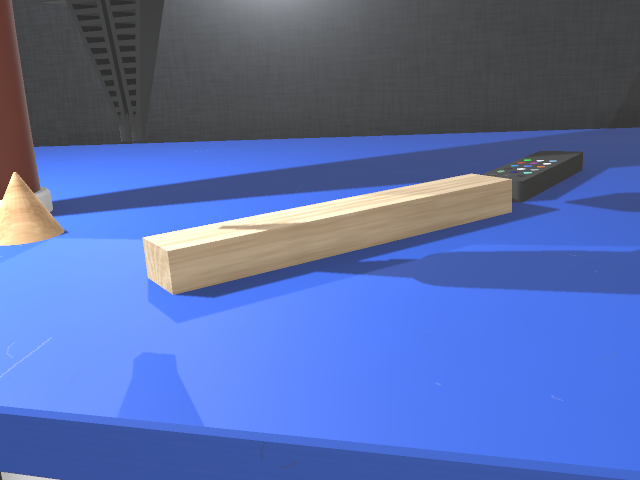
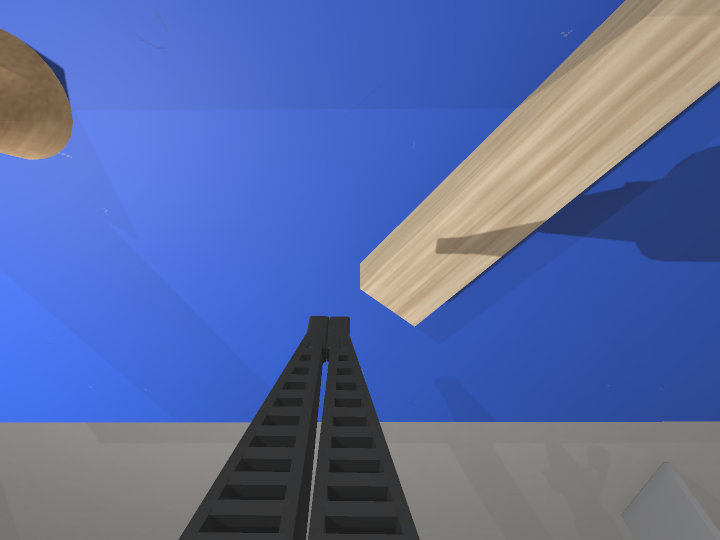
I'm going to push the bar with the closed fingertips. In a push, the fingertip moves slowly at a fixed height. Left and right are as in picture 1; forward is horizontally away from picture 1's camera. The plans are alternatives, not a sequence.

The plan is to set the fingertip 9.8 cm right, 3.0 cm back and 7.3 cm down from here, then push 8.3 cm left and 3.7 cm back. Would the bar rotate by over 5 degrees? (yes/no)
no

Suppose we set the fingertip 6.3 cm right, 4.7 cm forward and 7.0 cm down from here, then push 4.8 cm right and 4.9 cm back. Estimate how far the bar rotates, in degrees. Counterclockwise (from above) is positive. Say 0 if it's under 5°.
18

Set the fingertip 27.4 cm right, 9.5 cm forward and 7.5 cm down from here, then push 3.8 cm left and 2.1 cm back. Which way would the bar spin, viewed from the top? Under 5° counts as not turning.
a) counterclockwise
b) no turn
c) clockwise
b

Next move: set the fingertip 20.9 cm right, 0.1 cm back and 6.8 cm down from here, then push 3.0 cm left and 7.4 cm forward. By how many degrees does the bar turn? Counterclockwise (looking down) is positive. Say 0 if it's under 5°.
16
